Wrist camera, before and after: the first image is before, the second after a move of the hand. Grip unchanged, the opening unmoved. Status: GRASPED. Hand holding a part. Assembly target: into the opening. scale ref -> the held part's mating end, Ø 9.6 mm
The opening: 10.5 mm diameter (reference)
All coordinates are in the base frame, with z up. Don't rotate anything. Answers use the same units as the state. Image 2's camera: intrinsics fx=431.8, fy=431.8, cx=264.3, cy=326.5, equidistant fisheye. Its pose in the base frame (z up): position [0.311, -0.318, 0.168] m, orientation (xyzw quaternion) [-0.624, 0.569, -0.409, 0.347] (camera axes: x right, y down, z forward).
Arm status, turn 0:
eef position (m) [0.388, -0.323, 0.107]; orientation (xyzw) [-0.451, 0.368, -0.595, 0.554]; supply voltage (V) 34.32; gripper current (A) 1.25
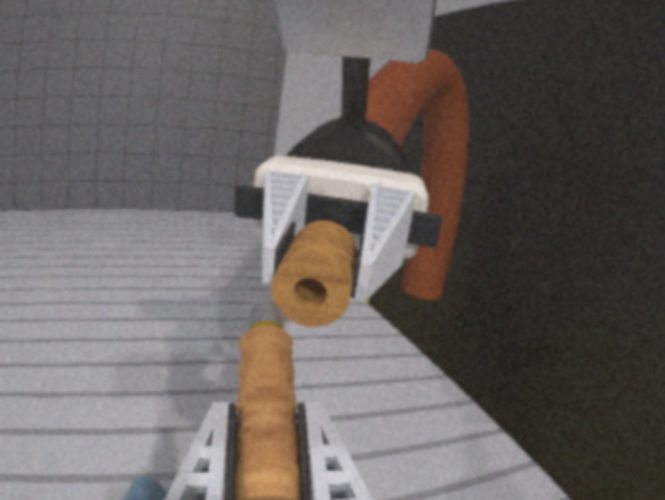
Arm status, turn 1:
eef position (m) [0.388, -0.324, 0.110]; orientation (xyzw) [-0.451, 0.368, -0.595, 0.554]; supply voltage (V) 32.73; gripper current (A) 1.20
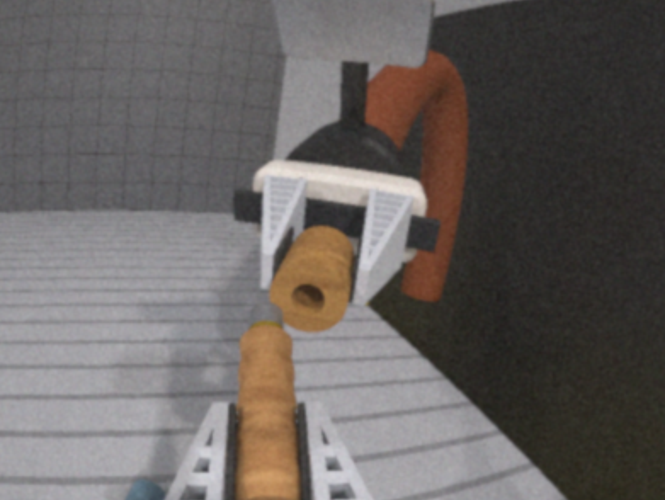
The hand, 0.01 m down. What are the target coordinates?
[0.388, -0.324, 0.100]
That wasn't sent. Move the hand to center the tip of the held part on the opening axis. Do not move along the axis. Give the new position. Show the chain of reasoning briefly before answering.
Now at [0.388, -0.324, 0.110]
Move by [-0.002, -0.009, -0.002]
x: 0.388 - 0.002 = 0.386
y: -0.324 - 0.009 = -0.333
z: 0.110 - 0.002 = 0.108
Answer: [0.386, -0.333, 0.108]
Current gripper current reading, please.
1.20 A
